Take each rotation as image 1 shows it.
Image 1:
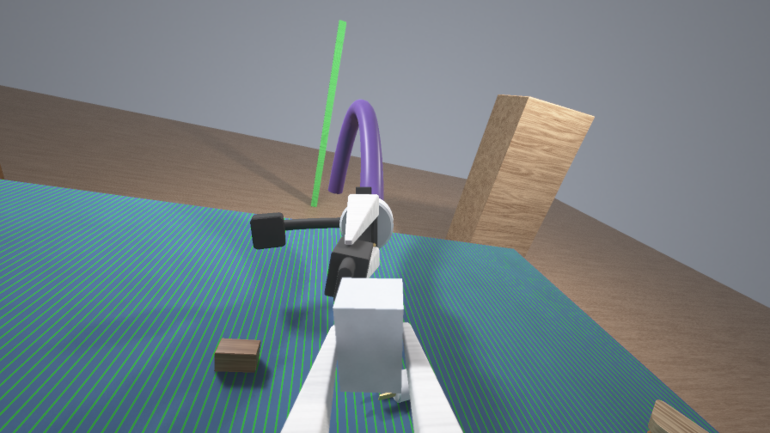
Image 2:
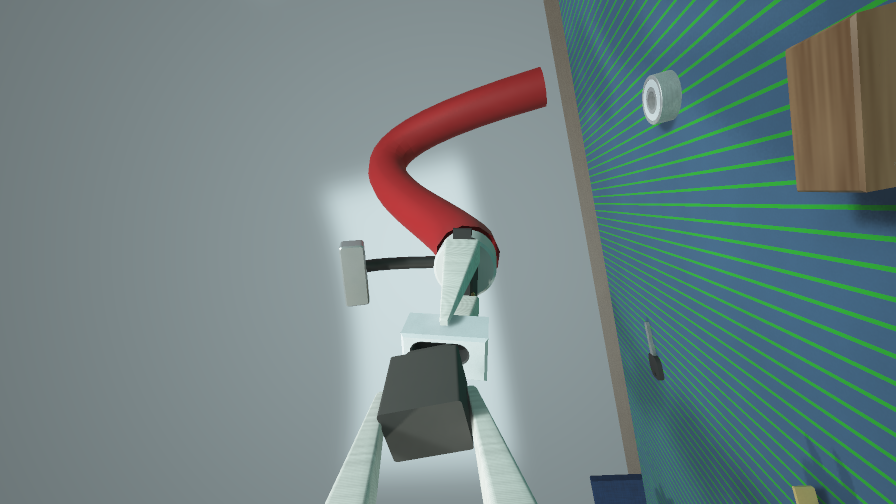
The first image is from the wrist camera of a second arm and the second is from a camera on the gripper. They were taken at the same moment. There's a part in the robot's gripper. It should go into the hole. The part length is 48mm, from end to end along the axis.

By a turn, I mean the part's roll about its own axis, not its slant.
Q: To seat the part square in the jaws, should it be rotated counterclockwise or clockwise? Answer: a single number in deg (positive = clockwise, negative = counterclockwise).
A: -12
